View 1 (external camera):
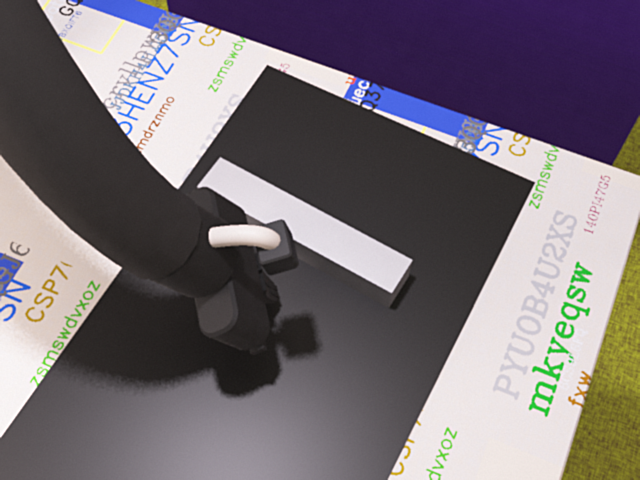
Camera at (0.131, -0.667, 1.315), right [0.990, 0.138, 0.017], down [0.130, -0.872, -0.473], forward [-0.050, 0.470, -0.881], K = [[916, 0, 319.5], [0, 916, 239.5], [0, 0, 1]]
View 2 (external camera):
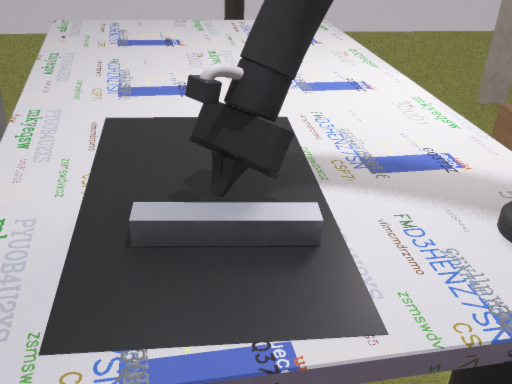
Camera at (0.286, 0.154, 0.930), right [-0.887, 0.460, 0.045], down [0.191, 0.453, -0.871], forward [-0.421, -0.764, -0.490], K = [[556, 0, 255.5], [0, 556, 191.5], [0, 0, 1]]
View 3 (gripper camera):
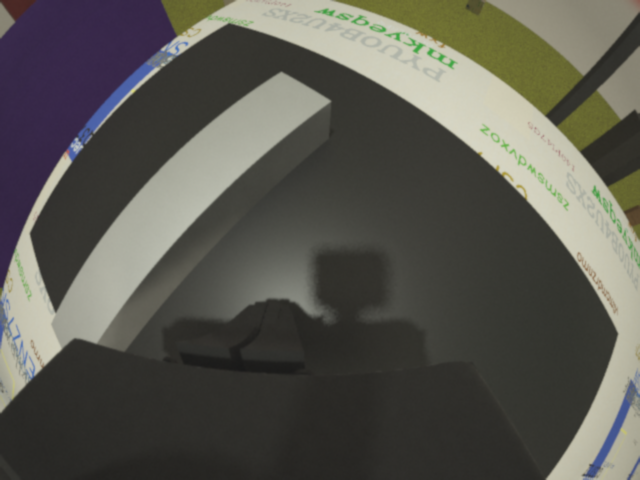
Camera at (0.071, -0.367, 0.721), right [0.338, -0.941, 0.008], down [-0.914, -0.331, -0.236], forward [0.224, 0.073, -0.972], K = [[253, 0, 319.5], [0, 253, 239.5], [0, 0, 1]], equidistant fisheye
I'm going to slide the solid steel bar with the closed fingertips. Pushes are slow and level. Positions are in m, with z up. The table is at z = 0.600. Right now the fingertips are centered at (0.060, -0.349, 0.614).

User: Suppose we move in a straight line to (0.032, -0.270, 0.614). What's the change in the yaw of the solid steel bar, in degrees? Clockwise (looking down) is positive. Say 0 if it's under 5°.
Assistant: 13
